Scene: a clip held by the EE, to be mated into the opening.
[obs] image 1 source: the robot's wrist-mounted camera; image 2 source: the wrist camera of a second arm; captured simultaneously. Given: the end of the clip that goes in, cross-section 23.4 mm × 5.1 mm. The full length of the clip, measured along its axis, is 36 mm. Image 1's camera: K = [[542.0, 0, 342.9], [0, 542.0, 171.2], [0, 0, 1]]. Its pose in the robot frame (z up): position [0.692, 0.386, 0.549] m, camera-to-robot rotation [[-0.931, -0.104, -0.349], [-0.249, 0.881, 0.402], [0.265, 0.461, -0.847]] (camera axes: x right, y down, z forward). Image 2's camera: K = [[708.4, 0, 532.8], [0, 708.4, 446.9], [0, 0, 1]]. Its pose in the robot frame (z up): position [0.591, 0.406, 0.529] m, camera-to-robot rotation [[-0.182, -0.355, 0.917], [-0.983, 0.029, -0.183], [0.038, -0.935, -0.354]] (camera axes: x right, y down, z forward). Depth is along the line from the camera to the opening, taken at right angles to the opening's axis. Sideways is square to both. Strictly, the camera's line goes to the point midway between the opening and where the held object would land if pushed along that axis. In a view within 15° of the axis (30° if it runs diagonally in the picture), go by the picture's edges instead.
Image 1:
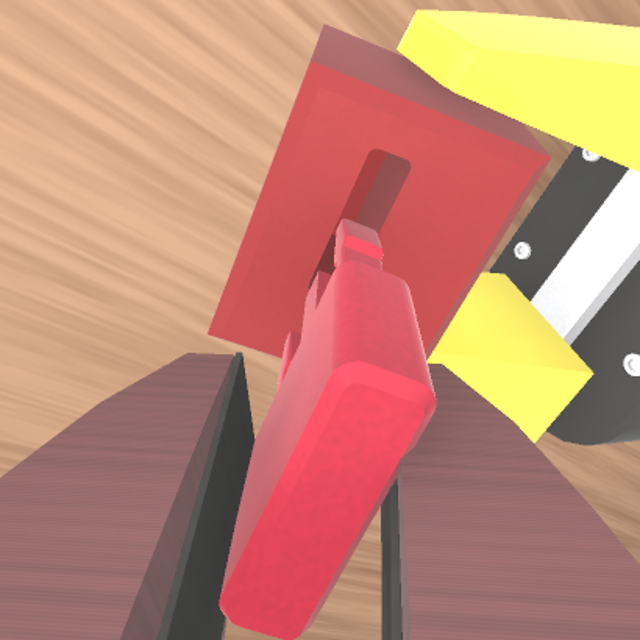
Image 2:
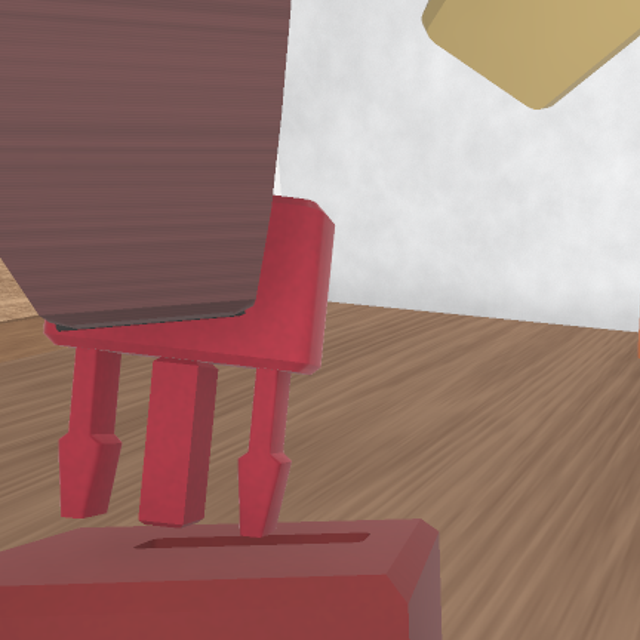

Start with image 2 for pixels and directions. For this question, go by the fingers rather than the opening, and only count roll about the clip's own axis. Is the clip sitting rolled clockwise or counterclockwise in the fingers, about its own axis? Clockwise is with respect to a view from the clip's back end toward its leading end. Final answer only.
clockwise

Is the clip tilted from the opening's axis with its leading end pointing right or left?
left

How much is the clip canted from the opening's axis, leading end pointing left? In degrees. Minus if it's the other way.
7

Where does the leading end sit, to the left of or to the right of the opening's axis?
left

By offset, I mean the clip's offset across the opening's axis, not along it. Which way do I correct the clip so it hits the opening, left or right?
right
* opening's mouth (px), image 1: [356, 230]
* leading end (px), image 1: [329, 288]
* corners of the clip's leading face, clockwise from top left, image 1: [342, 217], [377, 231], [317, 355], [284, 343]
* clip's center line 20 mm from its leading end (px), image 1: [325, 384]
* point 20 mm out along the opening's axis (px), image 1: [356, 329]
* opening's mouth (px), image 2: [256, 540]
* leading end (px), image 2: [171, 523]
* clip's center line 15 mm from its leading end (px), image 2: [184, 386]
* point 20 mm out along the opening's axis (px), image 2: [248, 356]
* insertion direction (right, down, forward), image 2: [0.02, 1.00, 0.06]
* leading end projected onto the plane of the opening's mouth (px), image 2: [172, 541]
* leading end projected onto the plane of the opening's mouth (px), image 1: [330, 280]

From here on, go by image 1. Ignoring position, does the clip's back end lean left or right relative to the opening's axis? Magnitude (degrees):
1 degree right
